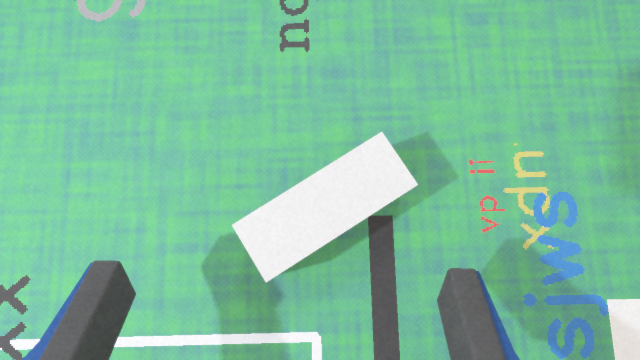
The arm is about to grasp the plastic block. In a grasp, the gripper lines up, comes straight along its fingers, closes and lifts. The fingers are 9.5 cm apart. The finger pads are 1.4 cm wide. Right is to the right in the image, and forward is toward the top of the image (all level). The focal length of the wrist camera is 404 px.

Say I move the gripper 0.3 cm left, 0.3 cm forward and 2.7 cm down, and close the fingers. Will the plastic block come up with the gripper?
No.

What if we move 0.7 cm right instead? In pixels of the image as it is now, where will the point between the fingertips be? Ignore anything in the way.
[308, 281]

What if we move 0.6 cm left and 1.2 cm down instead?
[270, 278]

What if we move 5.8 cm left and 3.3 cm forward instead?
[103, 175]

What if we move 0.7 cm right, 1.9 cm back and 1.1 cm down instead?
[307, 340]
